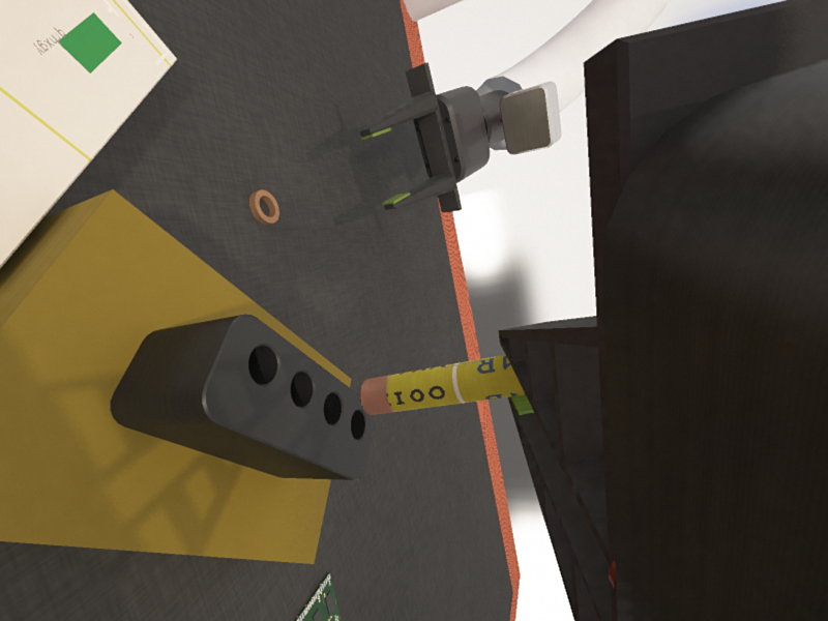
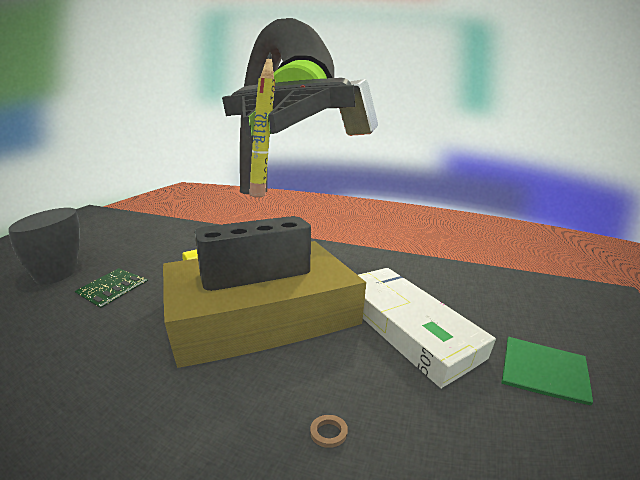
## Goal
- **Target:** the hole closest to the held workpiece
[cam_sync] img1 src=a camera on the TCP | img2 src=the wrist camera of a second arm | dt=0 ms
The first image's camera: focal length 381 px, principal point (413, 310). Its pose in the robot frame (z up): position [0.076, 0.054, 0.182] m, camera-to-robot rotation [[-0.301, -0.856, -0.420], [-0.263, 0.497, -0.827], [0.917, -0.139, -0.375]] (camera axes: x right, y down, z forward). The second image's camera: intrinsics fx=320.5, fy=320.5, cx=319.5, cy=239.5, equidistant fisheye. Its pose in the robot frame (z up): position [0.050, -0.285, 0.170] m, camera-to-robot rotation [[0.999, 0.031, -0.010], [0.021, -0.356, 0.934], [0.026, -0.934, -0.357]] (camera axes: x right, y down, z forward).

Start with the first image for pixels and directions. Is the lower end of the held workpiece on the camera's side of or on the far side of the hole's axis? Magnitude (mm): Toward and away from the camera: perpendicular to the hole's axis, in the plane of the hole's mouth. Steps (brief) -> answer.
The first image: leading end at (368, 397), hole at (303, 389)
The second image: leading end at (257, 195), hole at (264, 227)
Let g be the gap along the axis, d the offset away from the first image's camera, and s the offset downward in the first image
s ≈ 4.5 mm
In the first image it looks 22.2 mm out along the axis: 0.78 g + 0.63 d - 0.01 s = 22.2
In the second image it looks 25.6 mm out along the axis: 0.95 g - 0.2 d + 0.25 s = 25.6
Solving: g = 26.3 mm, d = 2.7 mm
=> far side, 2.7 mm
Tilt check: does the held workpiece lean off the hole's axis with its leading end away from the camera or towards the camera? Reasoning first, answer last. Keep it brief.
Leading end at (368, 397)
50 mm back along its center line: (506, 375)
If it were straight, that would be at (509, 388)
The difference has a component of 1.3 px towards the camera
At about 0.56 px/mm, that's 1.3 / 0.56 = 2.3 mm
Its back end leans asin(2.3 / 50) = 3° that way, so its leading end points away from the camera
=> away
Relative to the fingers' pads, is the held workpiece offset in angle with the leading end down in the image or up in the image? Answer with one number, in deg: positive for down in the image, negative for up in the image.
9
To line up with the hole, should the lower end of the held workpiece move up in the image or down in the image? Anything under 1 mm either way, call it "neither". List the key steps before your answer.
Leading end at (368, 397), hole at (303, 389)
Gap along the axis ≈ 26.5 mm
Pushed straight in, it lands at (308, 400)
Its miss has a component of 12.0 px down in the image
Scale that way ≈ 2.67 px/mm
Offset = 12.0 / 2.67 = 4.5 mm
=> up
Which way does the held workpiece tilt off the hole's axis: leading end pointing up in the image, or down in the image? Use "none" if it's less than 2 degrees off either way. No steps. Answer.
down
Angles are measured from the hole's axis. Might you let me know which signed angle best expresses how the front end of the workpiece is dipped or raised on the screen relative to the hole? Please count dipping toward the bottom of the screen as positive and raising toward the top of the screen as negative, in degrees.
+4°
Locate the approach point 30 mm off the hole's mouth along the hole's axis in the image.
(372, 383)
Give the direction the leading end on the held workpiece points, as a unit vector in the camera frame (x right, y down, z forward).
[-0.89, 0.22, 0.40]
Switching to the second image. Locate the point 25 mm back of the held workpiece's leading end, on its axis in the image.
(259, 164)
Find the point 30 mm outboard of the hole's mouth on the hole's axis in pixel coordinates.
(263, 191)
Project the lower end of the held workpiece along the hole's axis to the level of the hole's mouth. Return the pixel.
(258, 227)
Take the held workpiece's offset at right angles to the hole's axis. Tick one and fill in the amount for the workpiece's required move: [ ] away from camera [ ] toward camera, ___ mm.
Toward camera, 1.8 mm
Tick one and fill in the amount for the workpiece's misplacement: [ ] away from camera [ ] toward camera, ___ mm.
Away from camera, 1.8 mm
